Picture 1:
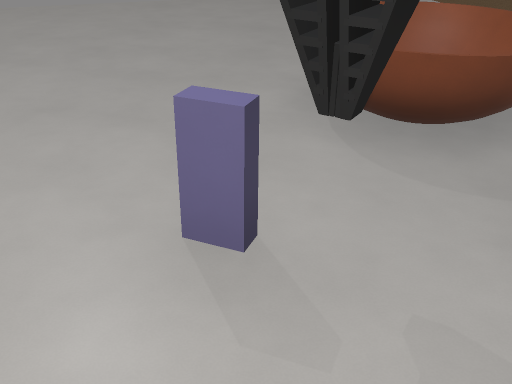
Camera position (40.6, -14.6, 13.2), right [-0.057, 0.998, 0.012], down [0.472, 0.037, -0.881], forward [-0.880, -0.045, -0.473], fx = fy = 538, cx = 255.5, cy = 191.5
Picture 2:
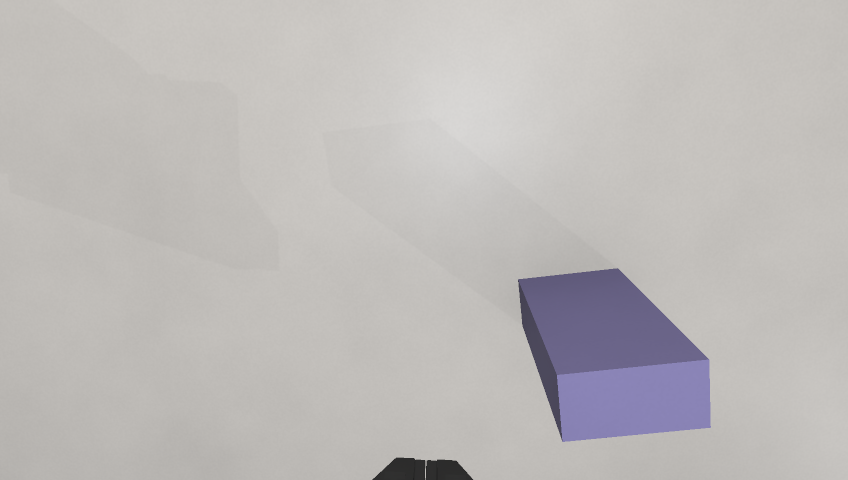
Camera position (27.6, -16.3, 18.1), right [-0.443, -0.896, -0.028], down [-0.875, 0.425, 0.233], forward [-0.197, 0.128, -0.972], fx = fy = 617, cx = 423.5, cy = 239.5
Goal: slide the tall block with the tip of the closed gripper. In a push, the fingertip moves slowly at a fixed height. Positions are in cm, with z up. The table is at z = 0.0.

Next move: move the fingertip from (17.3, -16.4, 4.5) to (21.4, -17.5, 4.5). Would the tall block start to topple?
Yes
